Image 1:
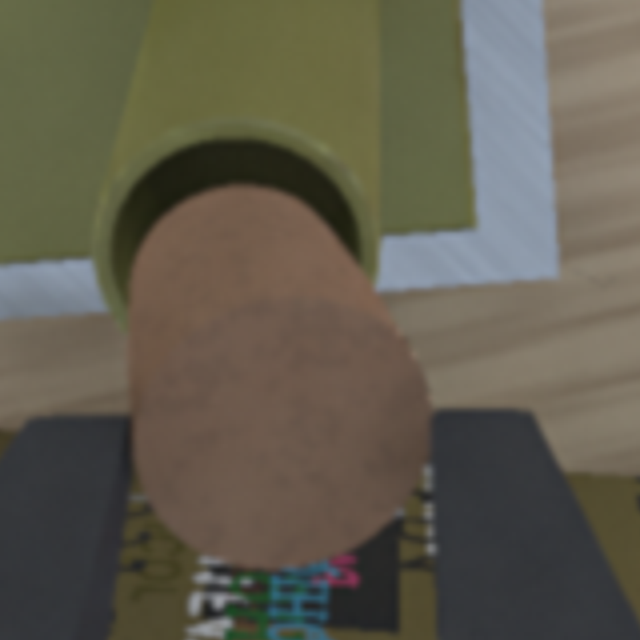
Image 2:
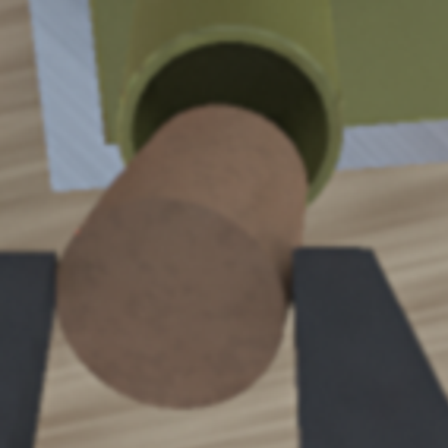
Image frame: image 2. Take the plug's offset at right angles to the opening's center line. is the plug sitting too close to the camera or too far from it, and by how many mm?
too far from the camera, 1.3 mm

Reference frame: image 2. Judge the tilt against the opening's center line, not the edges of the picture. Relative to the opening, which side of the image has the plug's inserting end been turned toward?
Right

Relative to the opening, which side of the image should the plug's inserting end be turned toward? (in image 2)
Left

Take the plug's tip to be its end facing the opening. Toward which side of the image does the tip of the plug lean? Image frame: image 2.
Right
